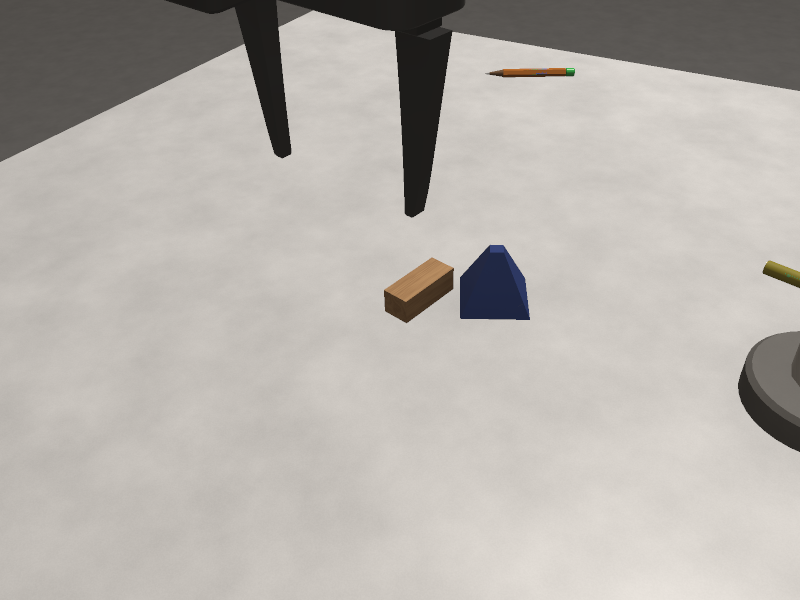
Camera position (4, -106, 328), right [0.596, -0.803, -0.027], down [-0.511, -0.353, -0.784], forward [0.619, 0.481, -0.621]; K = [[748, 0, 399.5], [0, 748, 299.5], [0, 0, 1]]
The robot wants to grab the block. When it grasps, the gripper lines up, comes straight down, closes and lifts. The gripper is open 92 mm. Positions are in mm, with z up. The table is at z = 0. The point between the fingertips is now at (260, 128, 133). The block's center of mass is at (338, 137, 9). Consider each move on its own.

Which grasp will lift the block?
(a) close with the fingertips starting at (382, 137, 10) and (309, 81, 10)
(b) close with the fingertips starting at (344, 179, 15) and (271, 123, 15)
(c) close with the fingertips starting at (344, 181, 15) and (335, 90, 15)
(c)
